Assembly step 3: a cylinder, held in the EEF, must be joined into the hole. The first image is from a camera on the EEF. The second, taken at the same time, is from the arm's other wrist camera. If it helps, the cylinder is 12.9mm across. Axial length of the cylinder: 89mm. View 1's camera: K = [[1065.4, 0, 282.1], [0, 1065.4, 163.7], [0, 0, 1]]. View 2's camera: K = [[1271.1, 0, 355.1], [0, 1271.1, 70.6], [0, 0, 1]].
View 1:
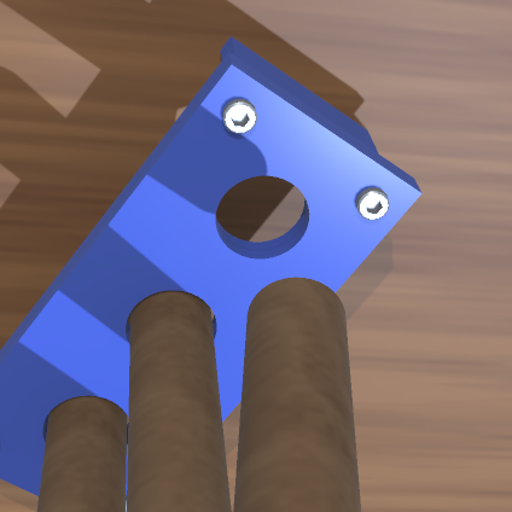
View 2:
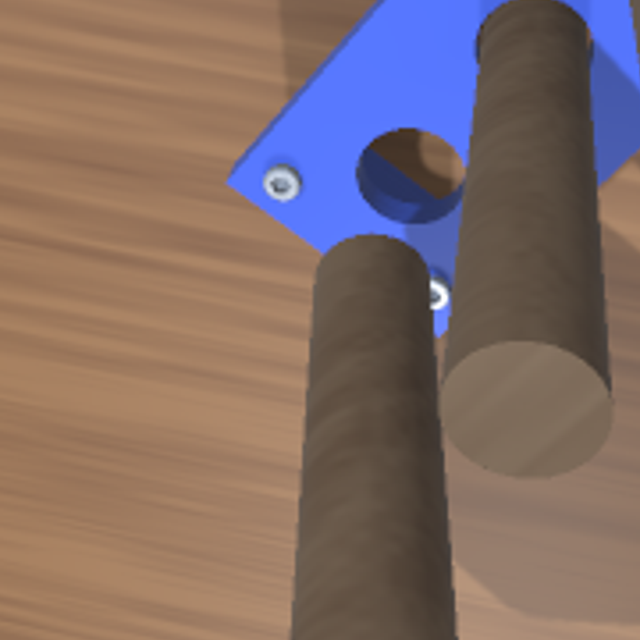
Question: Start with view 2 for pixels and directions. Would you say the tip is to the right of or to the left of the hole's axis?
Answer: left
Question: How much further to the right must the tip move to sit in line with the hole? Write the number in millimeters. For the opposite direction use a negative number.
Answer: +2.0
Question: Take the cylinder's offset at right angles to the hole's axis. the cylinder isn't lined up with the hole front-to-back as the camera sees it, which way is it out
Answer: forward, toward the camera
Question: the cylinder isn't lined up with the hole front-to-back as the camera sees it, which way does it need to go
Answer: back, away from the camera
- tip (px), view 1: (296, 319)
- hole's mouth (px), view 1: (262, 218)
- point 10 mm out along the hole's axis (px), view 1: (269, 251)
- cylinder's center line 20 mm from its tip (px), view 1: (296, 418)
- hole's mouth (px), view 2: (410, 177)
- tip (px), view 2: (372, 283)
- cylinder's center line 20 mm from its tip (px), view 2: (372, 404)
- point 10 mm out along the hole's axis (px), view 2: (403, 218)
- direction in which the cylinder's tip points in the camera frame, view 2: [0.01, -0.43, 0.90]
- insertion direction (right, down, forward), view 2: [0.14, -0.42, 0.90]
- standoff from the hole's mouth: 25.8 mm
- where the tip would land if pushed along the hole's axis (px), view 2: (397, 168)
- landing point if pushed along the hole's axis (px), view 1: (274, 224)
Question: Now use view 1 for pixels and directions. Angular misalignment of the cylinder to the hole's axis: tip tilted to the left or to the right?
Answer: right
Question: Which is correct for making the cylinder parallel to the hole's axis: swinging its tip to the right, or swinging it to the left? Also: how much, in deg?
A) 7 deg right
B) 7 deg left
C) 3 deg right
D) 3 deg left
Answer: B
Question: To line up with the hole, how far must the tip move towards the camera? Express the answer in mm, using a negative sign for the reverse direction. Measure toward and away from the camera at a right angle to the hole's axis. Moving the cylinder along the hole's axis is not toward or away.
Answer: +1.5
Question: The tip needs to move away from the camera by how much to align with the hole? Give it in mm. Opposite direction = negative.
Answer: -1.5
